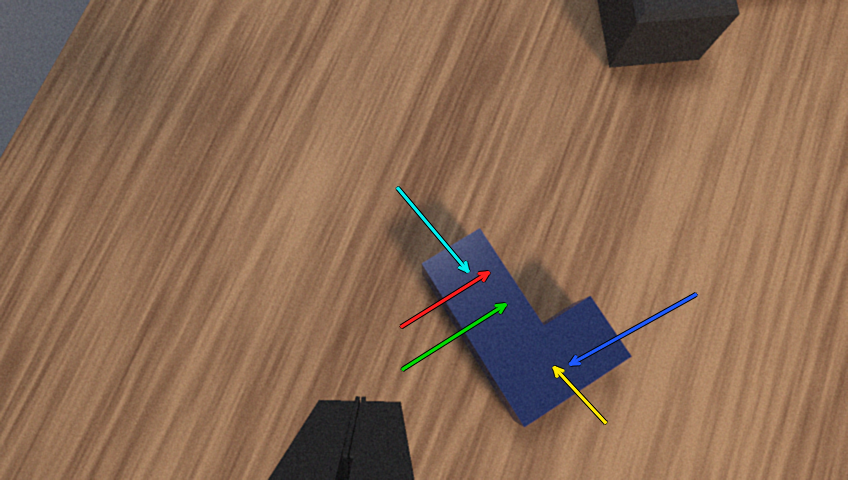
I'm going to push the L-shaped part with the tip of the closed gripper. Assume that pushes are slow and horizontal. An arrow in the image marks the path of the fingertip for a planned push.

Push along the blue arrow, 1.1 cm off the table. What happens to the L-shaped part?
It slides, and turns clockwise by about 25° (seen from above).
